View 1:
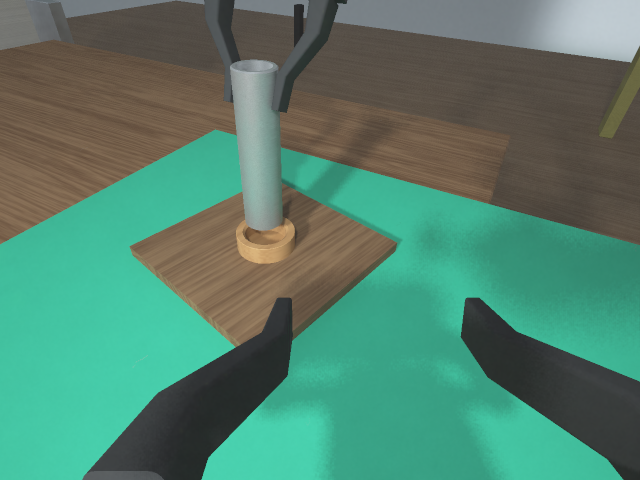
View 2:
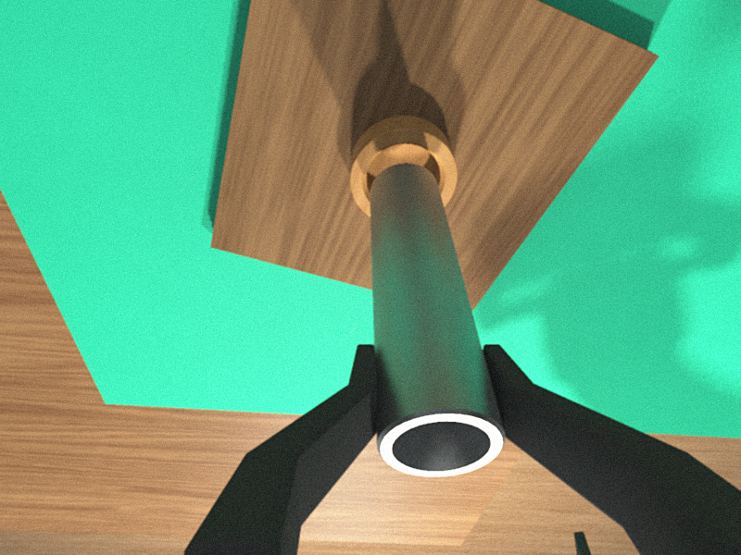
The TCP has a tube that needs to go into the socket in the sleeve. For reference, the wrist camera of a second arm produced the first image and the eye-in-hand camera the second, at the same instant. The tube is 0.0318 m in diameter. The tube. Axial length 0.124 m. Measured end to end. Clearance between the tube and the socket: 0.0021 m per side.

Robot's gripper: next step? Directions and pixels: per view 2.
It's lined up and straight, so slide it straight in.
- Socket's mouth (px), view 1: (265, 230)
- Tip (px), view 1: (264, 219)
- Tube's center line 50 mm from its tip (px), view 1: (260, 167)
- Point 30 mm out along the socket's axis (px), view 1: (263, 201)
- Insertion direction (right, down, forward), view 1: [-0.03, 0.78, 0.63]
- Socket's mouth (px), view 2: (403, 181)
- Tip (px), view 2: (404, 194)
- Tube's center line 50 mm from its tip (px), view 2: (413, 262)
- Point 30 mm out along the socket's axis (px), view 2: (408, 215)
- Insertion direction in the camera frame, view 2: [0.00, -0.65, 0.76]
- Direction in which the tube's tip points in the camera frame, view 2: [0.00, -0.65, 0.76]
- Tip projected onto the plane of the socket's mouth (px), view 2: (402, 182)
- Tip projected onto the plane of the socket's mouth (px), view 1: (264, 230)
